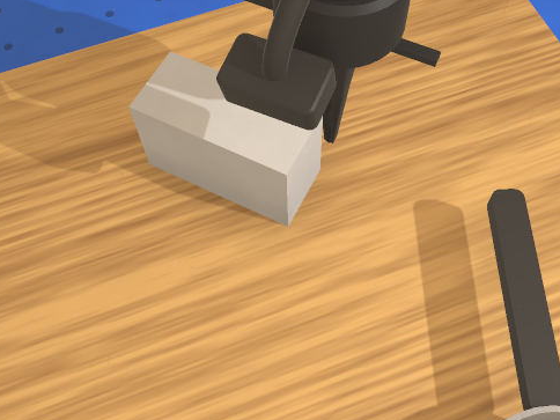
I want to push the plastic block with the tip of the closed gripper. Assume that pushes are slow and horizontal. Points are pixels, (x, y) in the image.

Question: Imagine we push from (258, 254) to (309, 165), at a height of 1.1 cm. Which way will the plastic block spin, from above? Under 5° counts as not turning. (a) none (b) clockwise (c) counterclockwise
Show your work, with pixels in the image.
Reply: In the image, it goes mostly up.
The center of mass is at (230, 140). Projected to the push's height, it's at (233, 159).
The push's line passes right of the center of mass.
Pushing up, right of the center of mass, turns it counterclockwise.
Answer: c
